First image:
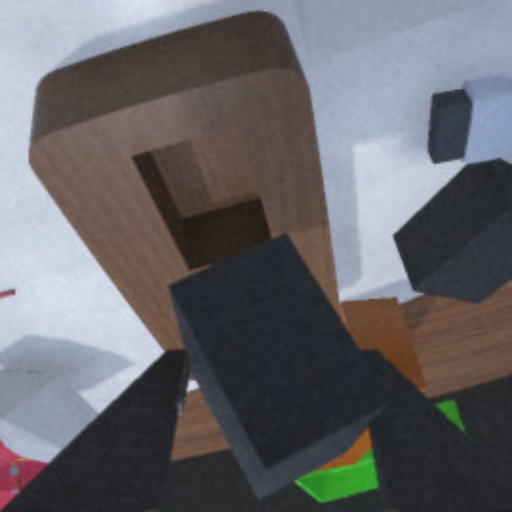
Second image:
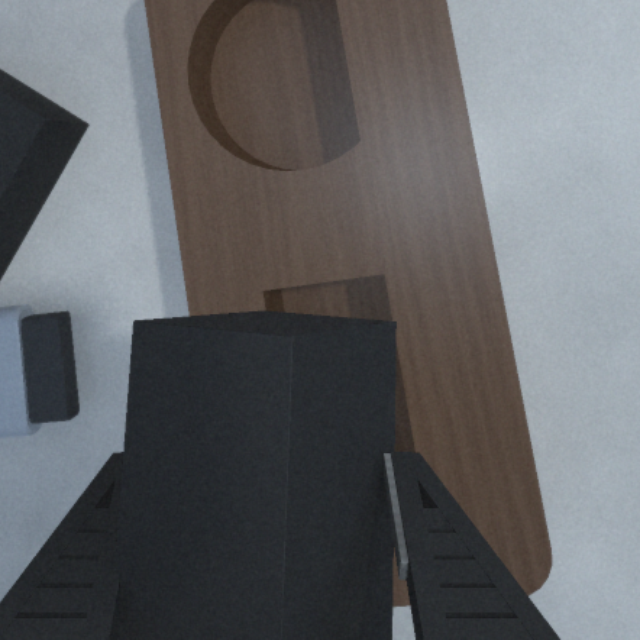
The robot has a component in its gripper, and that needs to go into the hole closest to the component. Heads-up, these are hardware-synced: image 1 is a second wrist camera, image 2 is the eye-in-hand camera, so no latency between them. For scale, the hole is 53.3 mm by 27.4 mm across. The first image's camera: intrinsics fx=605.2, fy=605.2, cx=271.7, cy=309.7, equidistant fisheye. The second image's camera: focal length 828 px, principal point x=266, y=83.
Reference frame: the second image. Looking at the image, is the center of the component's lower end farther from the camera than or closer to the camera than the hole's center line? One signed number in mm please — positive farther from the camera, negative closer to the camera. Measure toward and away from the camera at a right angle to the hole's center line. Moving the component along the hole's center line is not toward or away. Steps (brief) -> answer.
The second image: leading end at x=323, y=469, hole at x=343, y=406
The first image: leading end at x=230, y=310, hole at x=211, y=207
Let g be the gap along the axis, d the offset away from the second image's camera, and s the offset to the right in the second image
s ≈ 0.3 mm
In the second image it looks 11.0 mm out along the axis: 0.29 g + 0.96 d = 11.0
In the first image it looks 25.1 mm out along the axis: 0.77 g - 0.6 d - 0.24 s = 25.1
Solving: g = 33.7 mm, d = 1.3 mm
So: +1.3
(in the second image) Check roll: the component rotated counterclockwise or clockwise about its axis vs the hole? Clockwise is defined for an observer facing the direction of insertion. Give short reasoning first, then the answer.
Across its leading end, its midline runs from x=318, y=634 to x=327, y=315
Matched to the hole, that would run from x=342, y=638 to x=305, y=316
So it's rolled about 10° clockwise
So: Clockwise
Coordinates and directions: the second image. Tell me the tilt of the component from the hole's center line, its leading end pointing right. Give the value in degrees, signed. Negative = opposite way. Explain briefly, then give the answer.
Leading end at x=323, y=469
30 mm back along its center line: x=237, y=510
If it were straight, that would be at x=296, y=545
The difference has a component of 68.4 px left
At about 7.1 px/mm, that's 68.4 / 7.1 = 9.6 mm
Its rear end leans asin(9.6 / 30) = 19° that way, so its leading end points right
So: +19
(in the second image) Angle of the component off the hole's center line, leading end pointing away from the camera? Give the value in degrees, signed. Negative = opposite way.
0
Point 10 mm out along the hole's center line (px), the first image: x=216, y=235
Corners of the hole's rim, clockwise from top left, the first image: x=130, y=156, x=240, y=125, x=274, y=248, x=189, y=270
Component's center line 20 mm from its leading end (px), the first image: x=269, y=381
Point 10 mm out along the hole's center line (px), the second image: x=338, y=420
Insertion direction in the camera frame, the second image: [0.19, 0.10, 0.98]
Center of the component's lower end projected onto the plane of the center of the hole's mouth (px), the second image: x=342, y=413
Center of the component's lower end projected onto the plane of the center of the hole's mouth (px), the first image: x=211, y=203
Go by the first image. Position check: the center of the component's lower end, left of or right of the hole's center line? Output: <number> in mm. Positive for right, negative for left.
+0.2
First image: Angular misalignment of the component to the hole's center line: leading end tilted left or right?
Left
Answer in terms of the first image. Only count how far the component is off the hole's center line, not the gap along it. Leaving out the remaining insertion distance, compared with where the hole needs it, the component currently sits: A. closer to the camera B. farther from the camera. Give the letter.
A
